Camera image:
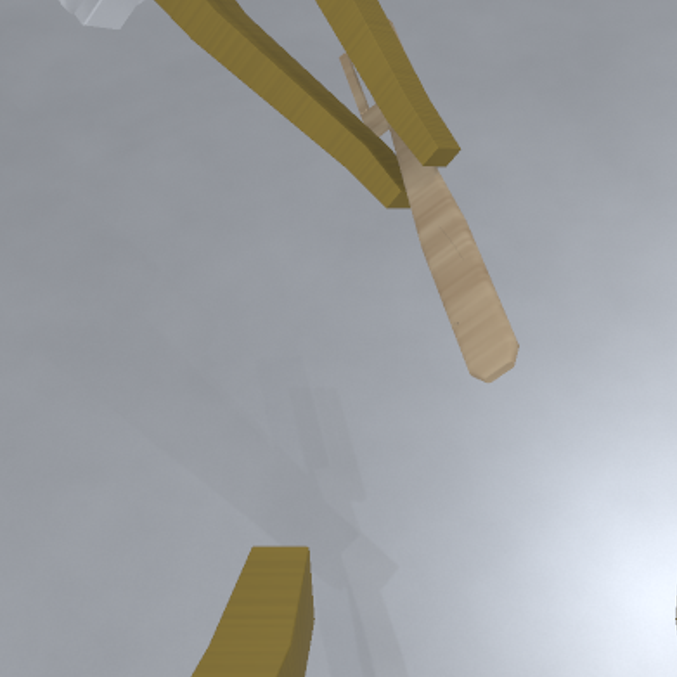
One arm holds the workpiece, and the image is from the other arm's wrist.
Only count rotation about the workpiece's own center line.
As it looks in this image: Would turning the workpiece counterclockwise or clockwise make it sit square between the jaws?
counterclockwise
